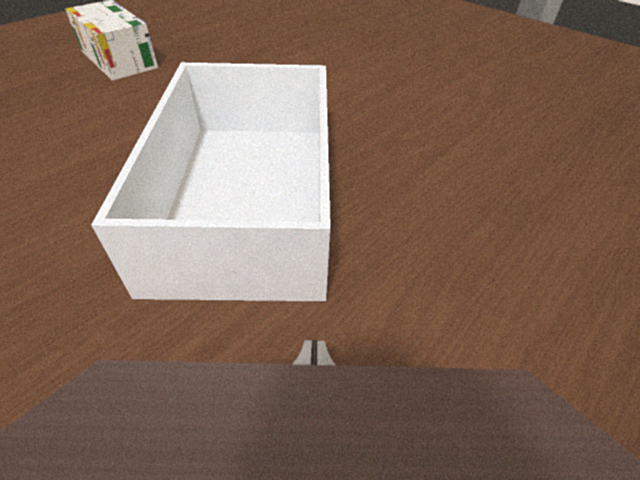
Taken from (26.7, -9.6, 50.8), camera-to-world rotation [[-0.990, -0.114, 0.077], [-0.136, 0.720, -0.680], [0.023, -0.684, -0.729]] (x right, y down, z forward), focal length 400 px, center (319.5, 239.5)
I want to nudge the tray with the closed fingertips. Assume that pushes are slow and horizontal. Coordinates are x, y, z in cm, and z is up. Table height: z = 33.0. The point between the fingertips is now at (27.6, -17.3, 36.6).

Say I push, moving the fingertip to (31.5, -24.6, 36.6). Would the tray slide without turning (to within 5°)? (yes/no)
yes

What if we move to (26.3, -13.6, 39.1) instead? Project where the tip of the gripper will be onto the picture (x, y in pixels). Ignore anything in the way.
(343, 424)

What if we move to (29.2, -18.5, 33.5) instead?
(284, 349)

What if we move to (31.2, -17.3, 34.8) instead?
(230, 354)
